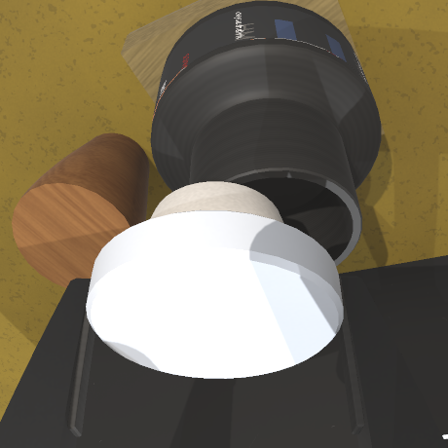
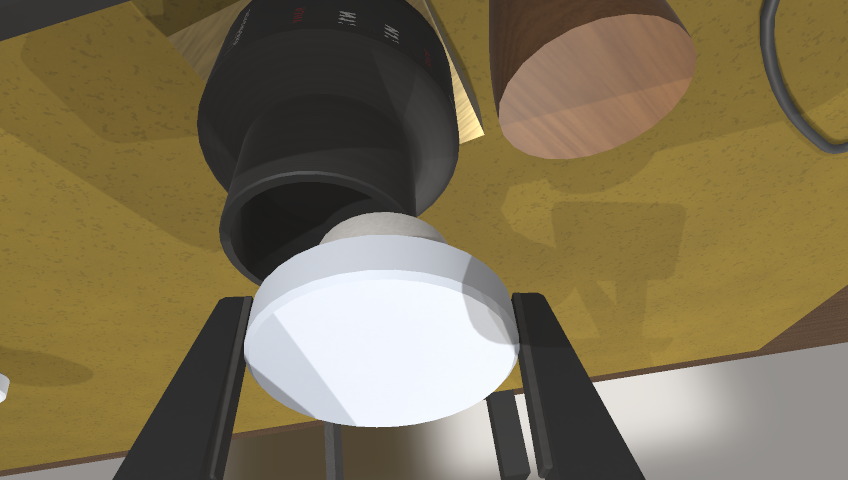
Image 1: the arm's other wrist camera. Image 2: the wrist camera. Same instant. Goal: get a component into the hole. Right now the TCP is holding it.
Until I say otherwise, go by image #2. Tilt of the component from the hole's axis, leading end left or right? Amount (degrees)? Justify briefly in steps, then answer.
Leading end at (384, 261)
20 mm back along its center line: (384, 343)
If it were straight, that would be at (382, 345)
The difference has a component of 1.1 px right
At about 5.54 px/mm, that's 1.1 / 5.54 = 0.2 mm
Its tail end leans asin(0.2 / 20) = 1° that way, so its leading end points left
Answer: 1 degree left
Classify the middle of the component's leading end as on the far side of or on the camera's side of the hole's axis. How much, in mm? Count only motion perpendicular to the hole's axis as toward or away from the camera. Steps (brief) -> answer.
Image #2: leading end at (384, 261), hole at (320, 246)
Image #1: leading end at (216, 227), hole at (275, 235)
Let g be the gap along the axis, d the offset away from image #2's camera, and s the offset to the right in image #2
s ≈ 13.0 mm
In image #2 it looks 1.5 mm out along the axis: 0.75 g + 0.66 d - 0.05 s = 1.5
In image #1 it looks -2.9 mm out along the axis: 0.75 g - 0.64 d - 0.15 s = -2.9
Solving: g = 0.8 mm, d = 2.4 mm
Answer: 2.4 mm to the far side
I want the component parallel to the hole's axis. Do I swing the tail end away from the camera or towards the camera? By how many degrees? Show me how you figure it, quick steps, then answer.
Leading end at (384, 261)
20 mm back along its center line: (384, 343)
If it were straight, that would be at (382, 345)
The difference has a component of 2.7 px towards the camera
At about 3.01 px/mm, that's 2.7 / 3.01 = 0.9 mm
Its tail end leans asin(0.9 / 20) = 3° that way, so its leading end points away from the camera
Answer: 3 degrees away
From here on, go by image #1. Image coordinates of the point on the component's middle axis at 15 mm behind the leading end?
(215, 286)
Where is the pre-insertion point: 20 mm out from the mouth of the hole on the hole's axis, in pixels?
(281, 312)
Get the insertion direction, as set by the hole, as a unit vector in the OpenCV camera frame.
[-0.04, -0.74, 0.67]
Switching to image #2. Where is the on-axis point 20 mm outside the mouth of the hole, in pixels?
(310, 331)
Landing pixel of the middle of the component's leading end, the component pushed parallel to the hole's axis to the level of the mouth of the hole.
(384, 258)
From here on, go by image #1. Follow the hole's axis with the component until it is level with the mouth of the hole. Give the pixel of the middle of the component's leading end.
(216, 224)
